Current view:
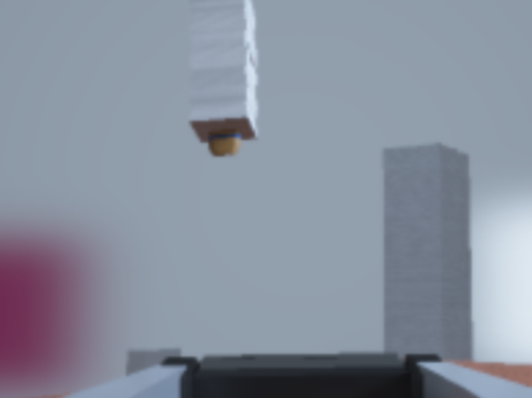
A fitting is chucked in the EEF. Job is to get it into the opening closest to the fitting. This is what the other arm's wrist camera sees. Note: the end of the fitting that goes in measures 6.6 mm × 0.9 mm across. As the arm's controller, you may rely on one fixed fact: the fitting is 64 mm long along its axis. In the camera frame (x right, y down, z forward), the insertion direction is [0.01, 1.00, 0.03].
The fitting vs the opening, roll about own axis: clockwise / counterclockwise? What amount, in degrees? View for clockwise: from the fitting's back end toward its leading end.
Unclear from this view: somewhere between 16° clockwise and 23° counterclockwise. A closer look or another angle would help.
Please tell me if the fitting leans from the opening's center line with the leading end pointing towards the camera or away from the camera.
Towards
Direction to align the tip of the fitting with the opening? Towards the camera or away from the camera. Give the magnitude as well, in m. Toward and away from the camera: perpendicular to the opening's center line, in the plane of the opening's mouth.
Can't tell exactly from this view: probably between 0.0010 m towards and 0.0100 m away. I'd look again from closer, or from another side.
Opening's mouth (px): (239, 359)
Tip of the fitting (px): (224, 155)
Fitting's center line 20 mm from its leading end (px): (223, 65)
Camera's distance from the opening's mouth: 17.7 cm
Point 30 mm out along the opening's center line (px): (236, 211)
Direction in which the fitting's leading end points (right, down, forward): [0.04, 0.95, -0.32]
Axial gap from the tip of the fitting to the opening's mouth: 0.0414 m
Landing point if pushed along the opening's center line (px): (227, 361)
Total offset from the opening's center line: 0.0028 m
